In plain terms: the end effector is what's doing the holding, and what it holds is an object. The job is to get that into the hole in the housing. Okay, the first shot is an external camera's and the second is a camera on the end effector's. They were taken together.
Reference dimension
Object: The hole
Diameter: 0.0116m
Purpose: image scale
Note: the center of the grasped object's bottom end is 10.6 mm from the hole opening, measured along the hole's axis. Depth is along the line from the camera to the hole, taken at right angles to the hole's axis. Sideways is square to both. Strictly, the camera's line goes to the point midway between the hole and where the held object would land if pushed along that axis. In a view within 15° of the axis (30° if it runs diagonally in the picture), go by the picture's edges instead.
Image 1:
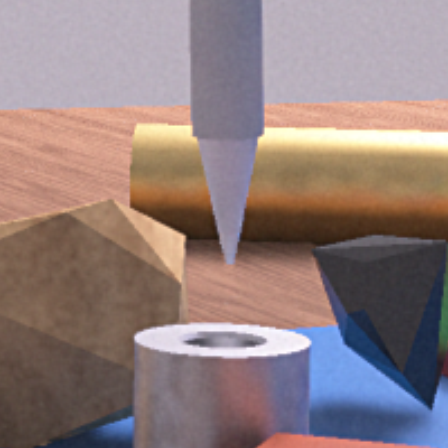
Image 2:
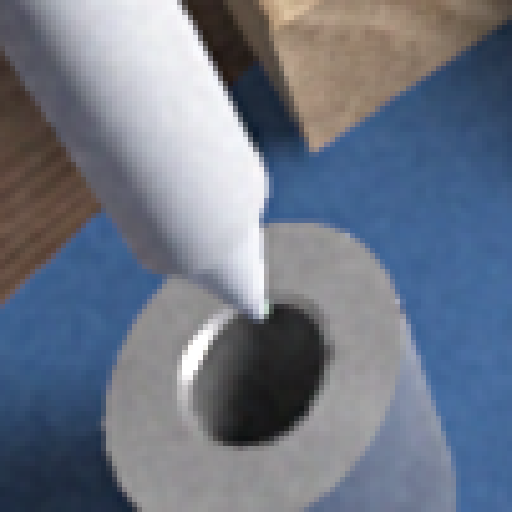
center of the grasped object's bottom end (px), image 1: (229, 263)
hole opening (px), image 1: (222, 339)
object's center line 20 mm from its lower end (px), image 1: (227, 126)
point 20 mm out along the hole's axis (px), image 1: (223, 200)
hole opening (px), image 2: (257, 369)
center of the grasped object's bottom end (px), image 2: (258, 314)
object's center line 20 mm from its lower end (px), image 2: (192, 198)
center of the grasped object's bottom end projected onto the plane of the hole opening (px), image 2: (283, 369)
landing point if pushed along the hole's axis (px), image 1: (228, 337)

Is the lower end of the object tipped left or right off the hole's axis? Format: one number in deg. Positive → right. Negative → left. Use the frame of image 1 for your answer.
2

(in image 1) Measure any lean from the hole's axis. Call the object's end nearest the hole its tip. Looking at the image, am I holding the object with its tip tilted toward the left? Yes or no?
No

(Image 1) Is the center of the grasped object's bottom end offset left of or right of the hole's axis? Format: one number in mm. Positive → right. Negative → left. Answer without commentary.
1

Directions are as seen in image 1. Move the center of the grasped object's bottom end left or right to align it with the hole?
left

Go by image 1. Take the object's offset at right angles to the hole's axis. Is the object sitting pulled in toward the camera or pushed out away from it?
Pushed out away from the camera, 2 mm.

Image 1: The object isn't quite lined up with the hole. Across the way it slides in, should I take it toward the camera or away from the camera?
toward

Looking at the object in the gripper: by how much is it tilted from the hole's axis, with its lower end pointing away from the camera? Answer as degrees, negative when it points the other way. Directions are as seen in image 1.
3
